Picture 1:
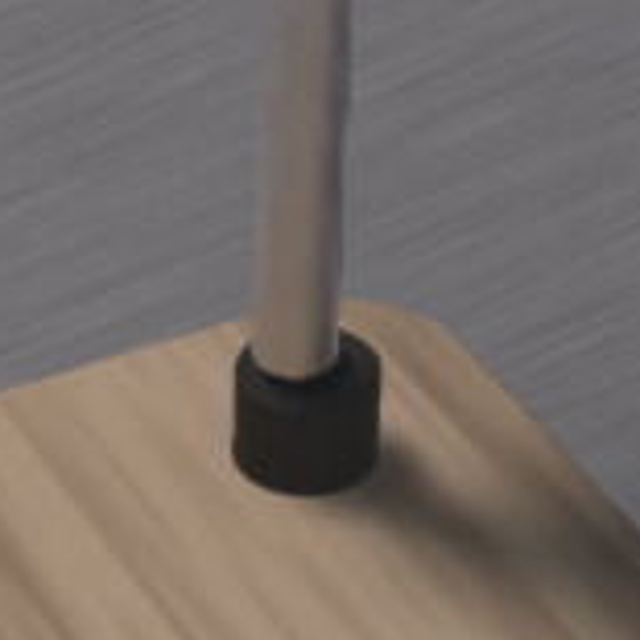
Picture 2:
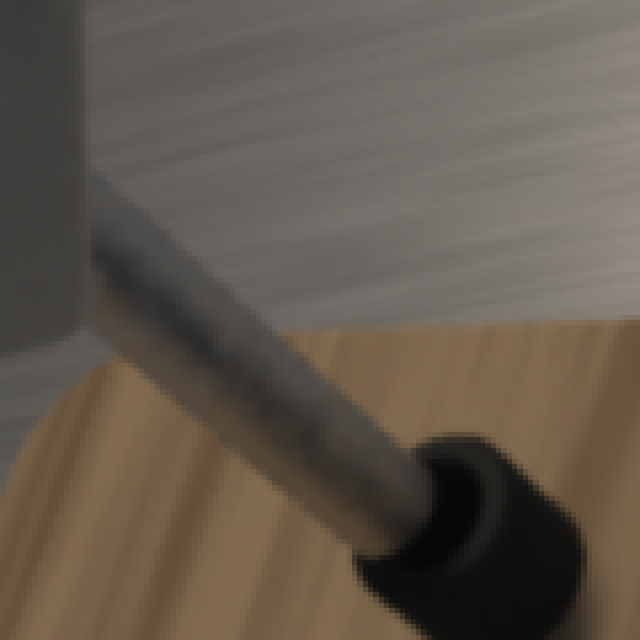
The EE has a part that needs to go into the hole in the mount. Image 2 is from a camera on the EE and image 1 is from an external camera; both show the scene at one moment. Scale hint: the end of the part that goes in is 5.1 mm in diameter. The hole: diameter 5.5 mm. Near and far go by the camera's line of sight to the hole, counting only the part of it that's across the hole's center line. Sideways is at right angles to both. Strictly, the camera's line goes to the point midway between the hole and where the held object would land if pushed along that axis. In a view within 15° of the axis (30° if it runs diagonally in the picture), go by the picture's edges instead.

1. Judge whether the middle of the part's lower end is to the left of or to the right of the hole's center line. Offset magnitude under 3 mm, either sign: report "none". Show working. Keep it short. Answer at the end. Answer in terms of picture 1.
Tip at [295, 352], hole at [308, 363]
Gap along the axis ≈ 1.5 mm
Pushed straight in, it lands at [294, 372]
Its miss has a component of 13.9 px left
Scale that way ≈ 16.79 px/mm
Offset = 13.9 / 16.79 = 0.8 mm
Final answer: none
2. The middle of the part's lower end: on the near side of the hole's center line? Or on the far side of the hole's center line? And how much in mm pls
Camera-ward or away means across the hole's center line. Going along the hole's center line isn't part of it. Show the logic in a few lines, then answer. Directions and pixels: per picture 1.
Picture 1: tip at [295, 352], hole at [308, 363]
Picture 2: tip at [386, 507], hole at [427, 514]
Let g be the gap along the axis, d the offset away from picture 1's camera, and s the offset to the right in picture 1
s ≈ -0.8 mm
In picture 1 it looks 0.7 mm out along the axis: 0.8 g + 0.6 d = 0.7
In picture 2 it looks 1.0 mm across the axis (down is positive): -1.0 d - 0.05 s = 1.0
Solving: g = 1.6 mm, d = -1.0 mm
Final answer: near side, 1.0 mm
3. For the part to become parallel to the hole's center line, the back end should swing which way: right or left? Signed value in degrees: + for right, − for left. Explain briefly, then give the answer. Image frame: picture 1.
Tip at [295, 352]
20 mm back along its center line: [306, 68]
If it were straight, that would be at [306, 68]
The difference has a component of 0.0 px right
At about 17.85 px/mm, that's 0.0 / 17.85 = 0.0 mm
Its back end leans asin(0.0 / 20) = 0° that way
Final answer: 0
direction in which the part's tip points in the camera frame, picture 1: [0.08, 0.73, 0.68]
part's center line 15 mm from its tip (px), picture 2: [194, 339]
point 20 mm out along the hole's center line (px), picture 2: [169, 286]
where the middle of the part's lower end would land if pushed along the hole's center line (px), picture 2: [404, 522]
